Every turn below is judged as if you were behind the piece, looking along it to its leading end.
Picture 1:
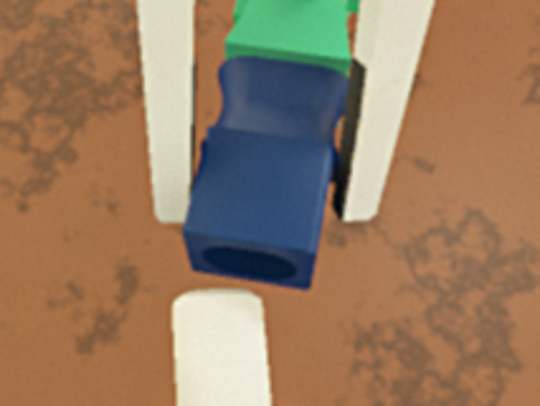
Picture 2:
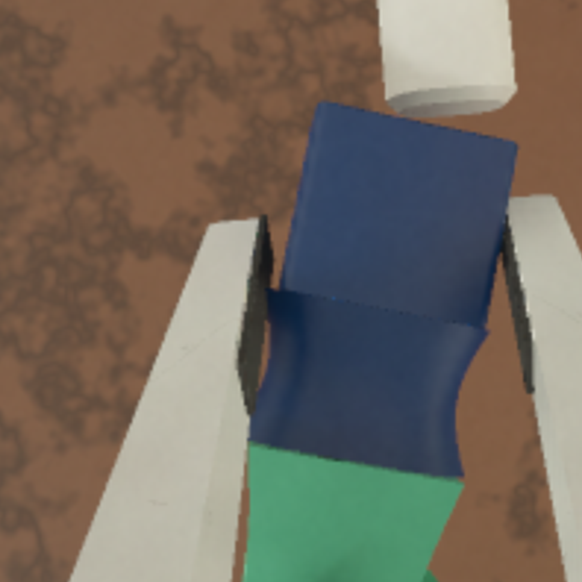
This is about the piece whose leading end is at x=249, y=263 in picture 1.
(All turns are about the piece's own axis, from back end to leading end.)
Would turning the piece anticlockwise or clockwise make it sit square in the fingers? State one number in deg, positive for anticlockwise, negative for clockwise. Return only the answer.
9
